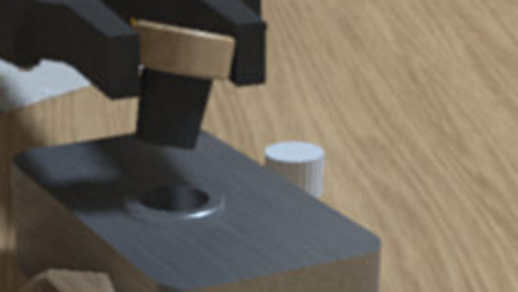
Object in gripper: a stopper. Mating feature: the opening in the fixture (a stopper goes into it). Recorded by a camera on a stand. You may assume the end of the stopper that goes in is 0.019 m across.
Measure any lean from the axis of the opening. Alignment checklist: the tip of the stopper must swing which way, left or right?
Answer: right
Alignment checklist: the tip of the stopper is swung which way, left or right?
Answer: left
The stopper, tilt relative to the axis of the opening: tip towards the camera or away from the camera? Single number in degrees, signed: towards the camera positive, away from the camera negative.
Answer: 15
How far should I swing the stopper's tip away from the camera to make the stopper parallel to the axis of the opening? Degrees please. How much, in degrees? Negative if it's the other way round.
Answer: 15
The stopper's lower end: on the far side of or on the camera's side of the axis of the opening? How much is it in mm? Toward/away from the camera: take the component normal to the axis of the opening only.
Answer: Far side, 6.7 mm
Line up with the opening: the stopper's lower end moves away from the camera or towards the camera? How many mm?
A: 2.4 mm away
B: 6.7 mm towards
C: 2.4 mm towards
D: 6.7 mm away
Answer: B
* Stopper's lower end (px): (164, 144)
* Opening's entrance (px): (173, 198)
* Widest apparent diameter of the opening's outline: 72 px
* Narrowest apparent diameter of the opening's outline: 26 px
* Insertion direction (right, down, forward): [0.02, 0.91, 0.42]
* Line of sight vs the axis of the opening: 69°
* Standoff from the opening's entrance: 13.0 mm
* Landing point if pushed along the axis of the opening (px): (164, 189)
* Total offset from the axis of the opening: 7.1 mm
